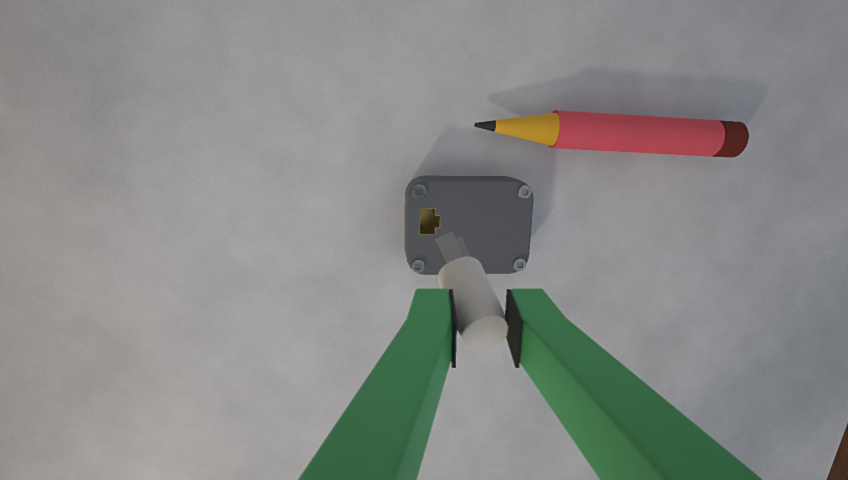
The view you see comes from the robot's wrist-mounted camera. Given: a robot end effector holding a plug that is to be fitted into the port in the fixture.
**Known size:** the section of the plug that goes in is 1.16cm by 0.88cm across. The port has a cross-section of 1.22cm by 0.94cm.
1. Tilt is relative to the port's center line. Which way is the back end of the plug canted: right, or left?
It's canted right.
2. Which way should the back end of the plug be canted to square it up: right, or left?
It should be canted left.
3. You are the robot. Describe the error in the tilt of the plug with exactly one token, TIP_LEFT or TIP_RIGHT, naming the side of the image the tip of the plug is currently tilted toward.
TIP_LEFT
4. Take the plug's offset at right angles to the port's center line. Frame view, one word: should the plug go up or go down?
down
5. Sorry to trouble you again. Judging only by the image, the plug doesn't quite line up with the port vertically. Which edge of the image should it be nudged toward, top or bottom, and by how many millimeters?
Bottom, 4 mm
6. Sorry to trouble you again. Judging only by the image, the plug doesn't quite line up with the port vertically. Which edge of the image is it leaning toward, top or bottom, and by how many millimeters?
Top, 4 mm
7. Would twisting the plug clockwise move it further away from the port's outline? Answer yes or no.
No
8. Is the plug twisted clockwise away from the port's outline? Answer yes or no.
No
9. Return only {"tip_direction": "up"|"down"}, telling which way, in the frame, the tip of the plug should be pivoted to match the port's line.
{"tip_direction": "down"}
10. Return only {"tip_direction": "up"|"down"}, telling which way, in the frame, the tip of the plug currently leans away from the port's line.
{"tip_direction": "up"}
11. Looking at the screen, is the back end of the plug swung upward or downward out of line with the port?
downward
